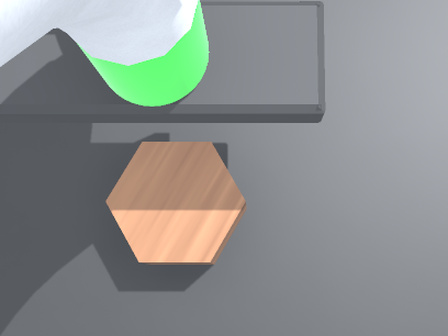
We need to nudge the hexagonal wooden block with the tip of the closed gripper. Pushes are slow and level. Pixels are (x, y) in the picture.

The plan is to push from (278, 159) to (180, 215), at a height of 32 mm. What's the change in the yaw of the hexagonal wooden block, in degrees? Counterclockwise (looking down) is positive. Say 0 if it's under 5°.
-20
